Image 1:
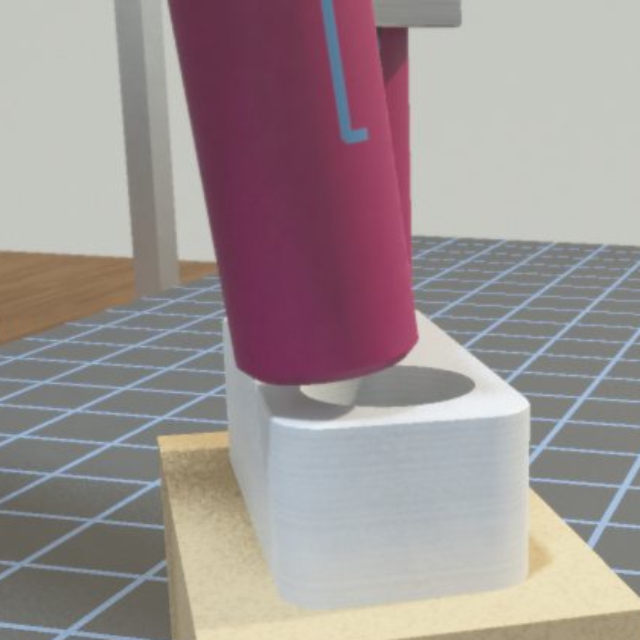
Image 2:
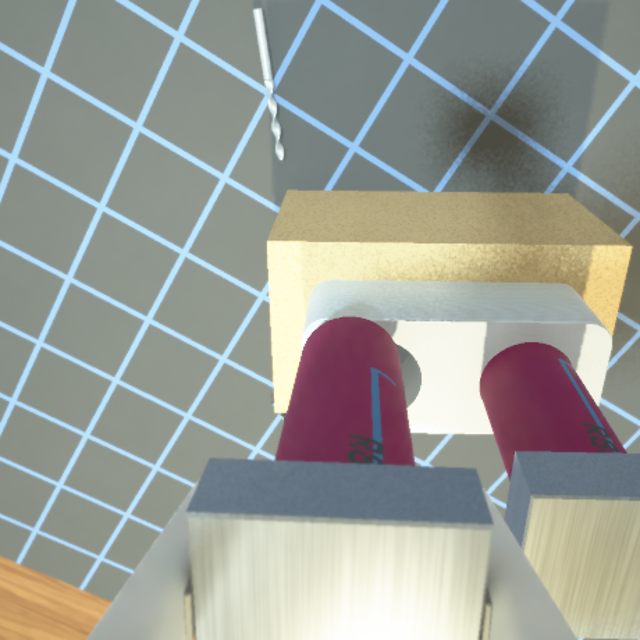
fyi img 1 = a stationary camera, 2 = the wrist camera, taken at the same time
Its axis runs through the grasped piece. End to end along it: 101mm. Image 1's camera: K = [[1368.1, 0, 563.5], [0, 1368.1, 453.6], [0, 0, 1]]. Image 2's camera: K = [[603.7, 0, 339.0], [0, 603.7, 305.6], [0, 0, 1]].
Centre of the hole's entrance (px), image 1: (388, 384)
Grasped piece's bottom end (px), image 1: (329, 361)
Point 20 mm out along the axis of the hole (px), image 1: (385, 268)
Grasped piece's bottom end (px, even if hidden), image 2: (350, 360)
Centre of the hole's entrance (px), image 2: (374, 380)
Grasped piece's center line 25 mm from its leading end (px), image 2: (348, 398)
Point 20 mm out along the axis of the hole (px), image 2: (377, 418)
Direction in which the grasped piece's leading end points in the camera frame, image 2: [0.04, -0.31, 0.95]
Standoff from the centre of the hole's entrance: 6 mm
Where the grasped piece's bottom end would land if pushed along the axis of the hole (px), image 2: (350, 349)
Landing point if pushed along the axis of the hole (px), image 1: (331, 400)
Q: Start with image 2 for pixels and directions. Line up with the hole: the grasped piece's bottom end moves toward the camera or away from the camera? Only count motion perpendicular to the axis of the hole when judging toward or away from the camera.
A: Away
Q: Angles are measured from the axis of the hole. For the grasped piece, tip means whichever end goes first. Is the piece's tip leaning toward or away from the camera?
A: It's leaning away from the camera.
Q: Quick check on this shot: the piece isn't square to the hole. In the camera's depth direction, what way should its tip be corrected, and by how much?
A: Toward the camera, 7°
